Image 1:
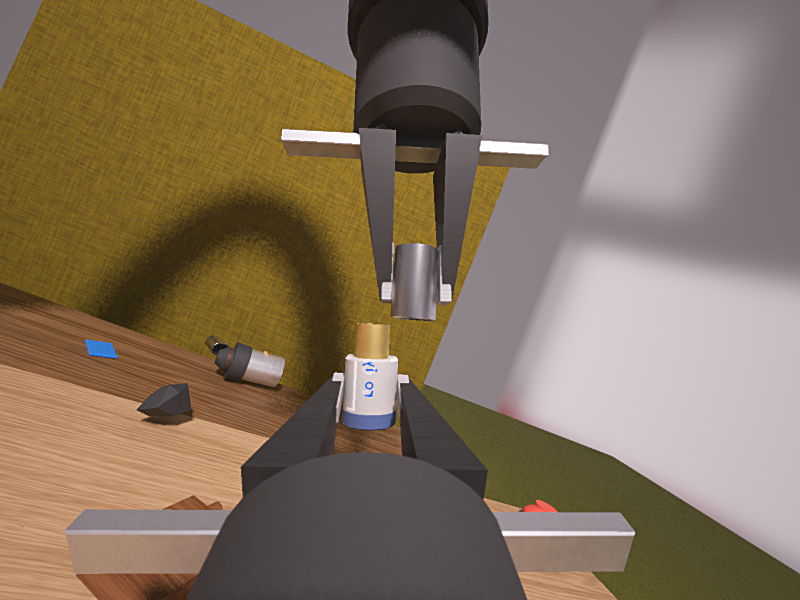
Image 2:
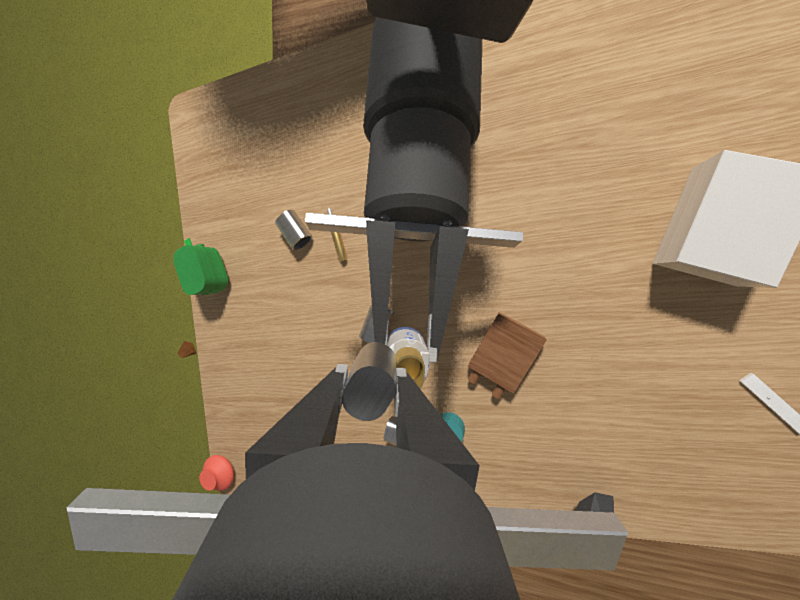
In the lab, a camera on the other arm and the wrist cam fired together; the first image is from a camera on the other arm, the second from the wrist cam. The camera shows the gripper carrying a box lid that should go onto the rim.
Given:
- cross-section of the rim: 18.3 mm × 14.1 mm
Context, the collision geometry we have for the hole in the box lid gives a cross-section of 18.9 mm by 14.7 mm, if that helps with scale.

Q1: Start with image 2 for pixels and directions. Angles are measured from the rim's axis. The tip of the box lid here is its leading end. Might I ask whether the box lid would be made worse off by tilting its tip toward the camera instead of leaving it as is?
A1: Yes
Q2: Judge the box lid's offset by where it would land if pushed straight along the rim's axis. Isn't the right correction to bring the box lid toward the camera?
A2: No
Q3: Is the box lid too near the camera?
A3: Yes
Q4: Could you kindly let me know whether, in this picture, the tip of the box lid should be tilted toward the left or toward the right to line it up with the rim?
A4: The tip should be tilted toward the left.
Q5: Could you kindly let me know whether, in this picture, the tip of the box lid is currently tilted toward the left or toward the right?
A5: The tip is tilted toward the right.
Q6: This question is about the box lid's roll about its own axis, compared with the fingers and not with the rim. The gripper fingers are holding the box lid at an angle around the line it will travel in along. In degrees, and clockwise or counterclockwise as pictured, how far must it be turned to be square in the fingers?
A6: 25 degrees, counterclockwise
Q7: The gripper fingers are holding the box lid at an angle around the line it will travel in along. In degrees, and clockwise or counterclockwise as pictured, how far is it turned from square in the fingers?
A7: 25 degrees, clockwise
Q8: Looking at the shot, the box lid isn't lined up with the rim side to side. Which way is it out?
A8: Left
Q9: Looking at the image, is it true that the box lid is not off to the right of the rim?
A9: Yes
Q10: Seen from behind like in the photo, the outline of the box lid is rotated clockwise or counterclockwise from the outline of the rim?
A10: clockwise
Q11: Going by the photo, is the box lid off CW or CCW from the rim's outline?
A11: It's off 25° CW.
